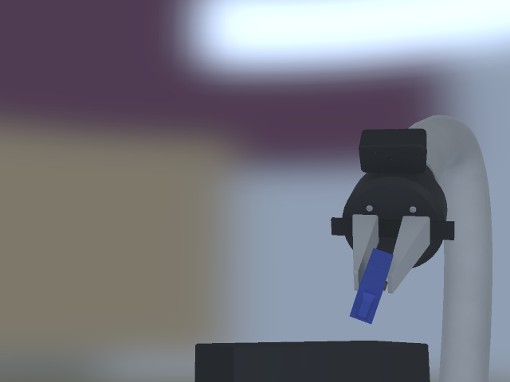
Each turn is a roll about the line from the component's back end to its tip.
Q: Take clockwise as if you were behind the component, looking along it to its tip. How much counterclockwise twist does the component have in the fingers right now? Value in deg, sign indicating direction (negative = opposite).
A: 18
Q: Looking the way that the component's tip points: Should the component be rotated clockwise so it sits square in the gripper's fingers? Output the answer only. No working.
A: yes
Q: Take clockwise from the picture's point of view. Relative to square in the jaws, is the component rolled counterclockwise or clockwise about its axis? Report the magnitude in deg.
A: 18 degrees clockwise
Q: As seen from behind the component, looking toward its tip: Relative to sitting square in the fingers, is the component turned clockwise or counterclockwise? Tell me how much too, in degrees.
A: 18 degrees counterclockwise
